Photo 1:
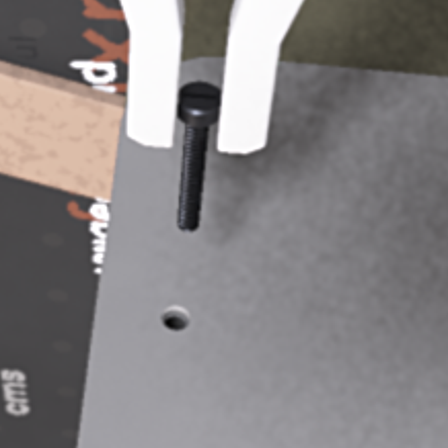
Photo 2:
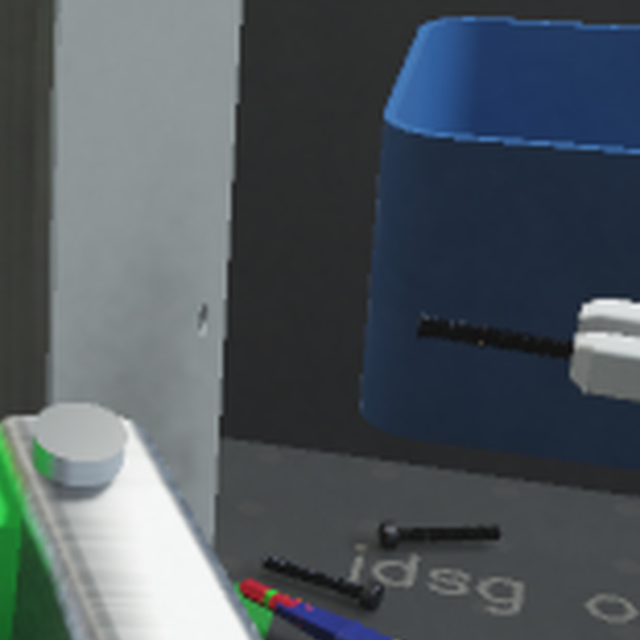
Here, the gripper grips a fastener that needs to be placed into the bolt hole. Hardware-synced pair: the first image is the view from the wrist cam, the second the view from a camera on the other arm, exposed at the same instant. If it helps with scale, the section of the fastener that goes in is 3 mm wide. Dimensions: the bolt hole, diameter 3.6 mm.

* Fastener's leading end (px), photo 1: [188, 224]
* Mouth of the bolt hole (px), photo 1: [175, 318]
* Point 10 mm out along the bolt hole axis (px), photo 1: [181, 278]
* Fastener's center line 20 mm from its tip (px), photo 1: [198, 116]
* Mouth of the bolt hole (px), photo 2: [203, 320]
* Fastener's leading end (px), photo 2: [418, 325]
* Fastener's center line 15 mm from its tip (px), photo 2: [548, 347]
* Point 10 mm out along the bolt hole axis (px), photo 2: [281, 331]
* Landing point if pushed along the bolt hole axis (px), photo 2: [205, 295]
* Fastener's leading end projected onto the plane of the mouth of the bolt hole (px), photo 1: [173, 337]
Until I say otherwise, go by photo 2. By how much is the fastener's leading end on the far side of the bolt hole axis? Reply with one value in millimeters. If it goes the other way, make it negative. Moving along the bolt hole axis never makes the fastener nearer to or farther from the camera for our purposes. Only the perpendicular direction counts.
-1.2
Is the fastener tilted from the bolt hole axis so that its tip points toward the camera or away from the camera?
Toward
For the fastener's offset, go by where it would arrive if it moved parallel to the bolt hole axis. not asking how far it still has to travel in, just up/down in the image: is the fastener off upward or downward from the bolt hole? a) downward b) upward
b
